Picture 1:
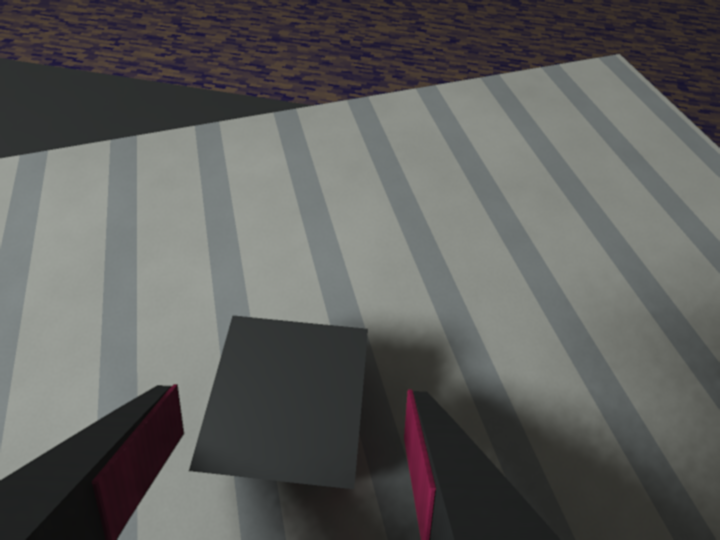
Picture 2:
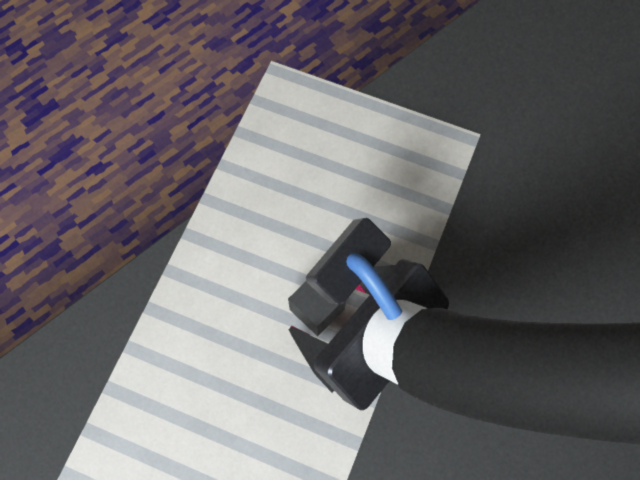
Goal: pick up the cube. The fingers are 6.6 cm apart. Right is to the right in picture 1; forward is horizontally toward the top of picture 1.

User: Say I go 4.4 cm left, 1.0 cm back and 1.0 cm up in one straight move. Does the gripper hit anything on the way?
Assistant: Yes.
